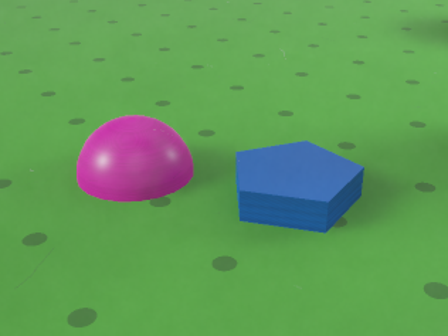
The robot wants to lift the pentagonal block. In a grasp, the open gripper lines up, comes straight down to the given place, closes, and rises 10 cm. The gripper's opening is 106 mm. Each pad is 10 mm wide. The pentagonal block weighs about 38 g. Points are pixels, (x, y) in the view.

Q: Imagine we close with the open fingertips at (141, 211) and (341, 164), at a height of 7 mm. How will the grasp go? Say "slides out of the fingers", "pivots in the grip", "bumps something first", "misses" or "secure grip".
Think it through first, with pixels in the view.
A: Way in: clear.
The fingers overlap it by 9 mm from their tips.
Width at the pads: 53 mm
Once gripped, the pads press on it about 20° from head-on.
Weight: about 38 g
Center of mass: (294, 183), 8 mm horizontally from the middle of where it's gripped
The pads can hold that.
Answer: secure grip
